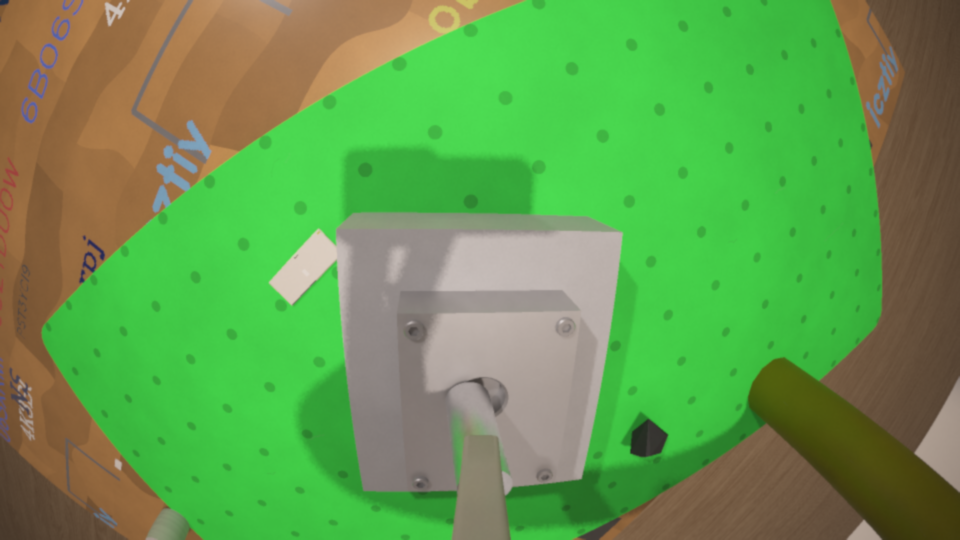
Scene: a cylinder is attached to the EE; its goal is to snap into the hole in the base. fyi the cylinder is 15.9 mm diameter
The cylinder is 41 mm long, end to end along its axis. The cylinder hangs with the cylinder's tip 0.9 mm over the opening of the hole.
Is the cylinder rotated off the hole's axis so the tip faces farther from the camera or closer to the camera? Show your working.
If it were straight, the cylinder would be seen about 34° from end-on
It's seen about 40° from end-on
Its tail end leans 40 - 34 = 6° farther from the camera, so its tip points closer to the camera
So: closer
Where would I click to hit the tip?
(467, 399)
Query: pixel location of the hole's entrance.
(481, 399)
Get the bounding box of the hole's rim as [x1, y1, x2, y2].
[457, 379, 505, 419]
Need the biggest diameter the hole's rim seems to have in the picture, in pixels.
49
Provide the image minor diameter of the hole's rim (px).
39
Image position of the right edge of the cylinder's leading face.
(489, 395)
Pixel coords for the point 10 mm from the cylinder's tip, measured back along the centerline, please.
(471, 418)
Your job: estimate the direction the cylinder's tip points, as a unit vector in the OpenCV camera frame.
[-0.14, -0.35, 0.92]
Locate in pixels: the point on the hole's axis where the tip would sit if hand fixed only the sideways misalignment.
(482, 401)
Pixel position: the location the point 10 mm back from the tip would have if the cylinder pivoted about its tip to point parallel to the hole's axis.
(470, 416)
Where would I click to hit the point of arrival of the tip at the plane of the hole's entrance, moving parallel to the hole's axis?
(467, 398)
